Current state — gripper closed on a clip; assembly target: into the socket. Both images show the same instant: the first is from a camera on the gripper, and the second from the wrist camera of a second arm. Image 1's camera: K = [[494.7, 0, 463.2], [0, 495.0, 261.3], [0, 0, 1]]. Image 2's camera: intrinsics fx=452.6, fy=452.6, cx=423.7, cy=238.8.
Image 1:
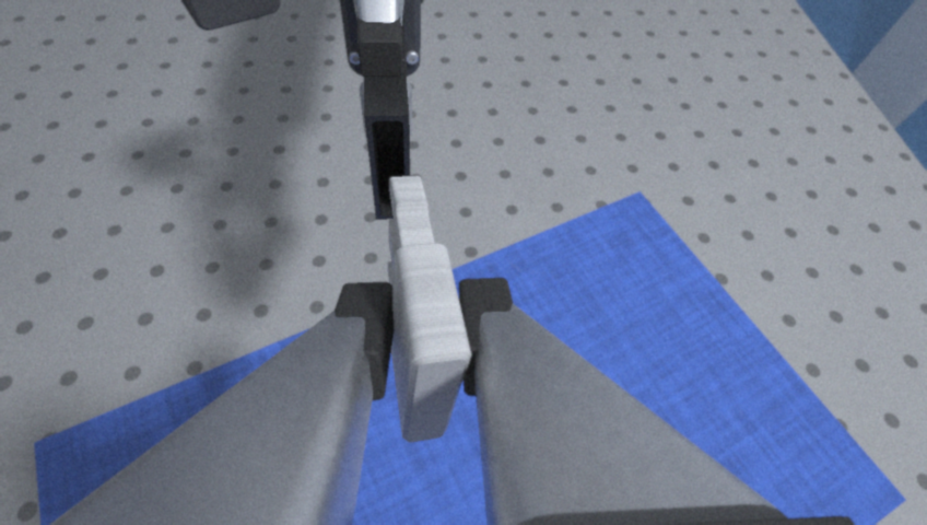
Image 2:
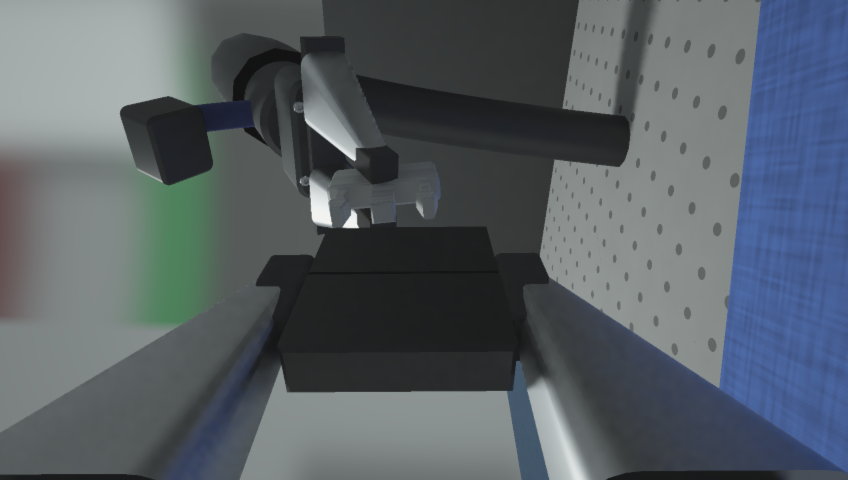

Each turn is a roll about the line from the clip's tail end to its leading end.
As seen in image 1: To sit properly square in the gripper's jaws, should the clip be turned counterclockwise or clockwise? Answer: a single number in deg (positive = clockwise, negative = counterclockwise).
-8
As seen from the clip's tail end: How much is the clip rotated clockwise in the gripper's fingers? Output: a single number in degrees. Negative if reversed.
8
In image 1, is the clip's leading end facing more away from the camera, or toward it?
away
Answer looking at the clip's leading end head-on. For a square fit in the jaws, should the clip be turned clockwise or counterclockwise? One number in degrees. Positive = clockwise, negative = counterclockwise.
8
